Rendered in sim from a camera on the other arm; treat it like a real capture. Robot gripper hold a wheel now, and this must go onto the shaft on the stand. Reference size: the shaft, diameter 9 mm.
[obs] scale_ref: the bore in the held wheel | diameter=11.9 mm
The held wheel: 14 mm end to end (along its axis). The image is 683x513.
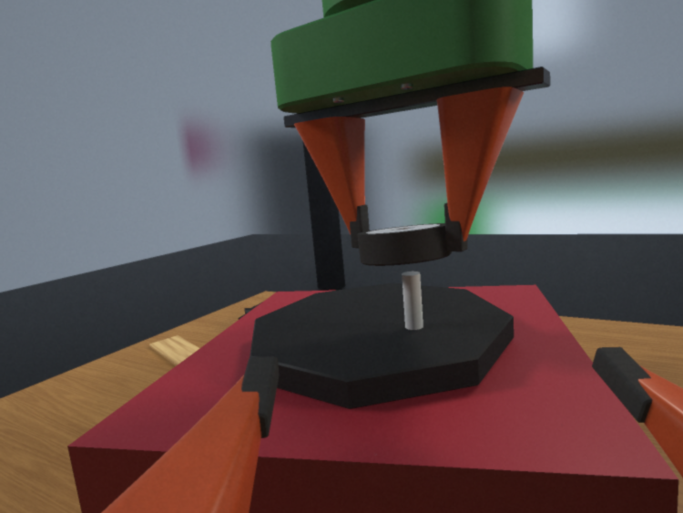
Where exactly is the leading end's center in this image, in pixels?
[405, 258]
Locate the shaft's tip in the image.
[410, 273]
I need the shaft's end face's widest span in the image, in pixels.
18 px
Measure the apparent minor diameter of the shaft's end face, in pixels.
4 px
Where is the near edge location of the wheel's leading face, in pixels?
[405, 264]
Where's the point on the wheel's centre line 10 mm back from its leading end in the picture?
[403, 237]
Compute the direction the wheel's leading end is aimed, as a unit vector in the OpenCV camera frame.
[0.11, 0.99, 0.09]
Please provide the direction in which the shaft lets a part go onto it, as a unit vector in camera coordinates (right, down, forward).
[0.08, 0.98, 0.16]
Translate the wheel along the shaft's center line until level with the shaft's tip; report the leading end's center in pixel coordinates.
[407, 275]
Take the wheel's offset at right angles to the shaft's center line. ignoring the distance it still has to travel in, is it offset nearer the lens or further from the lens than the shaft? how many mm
nearer the lens, 4.3 mm
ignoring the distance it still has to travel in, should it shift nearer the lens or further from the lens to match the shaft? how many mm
further from the lens, 4.3 mm
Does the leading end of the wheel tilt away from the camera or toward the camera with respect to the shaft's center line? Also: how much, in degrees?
Toward, 4°
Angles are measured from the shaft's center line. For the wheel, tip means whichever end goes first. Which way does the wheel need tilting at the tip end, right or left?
Left
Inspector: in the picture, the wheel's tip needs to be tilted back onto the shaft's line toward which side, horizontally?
Left
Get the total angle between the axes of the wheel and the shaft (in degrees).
5°
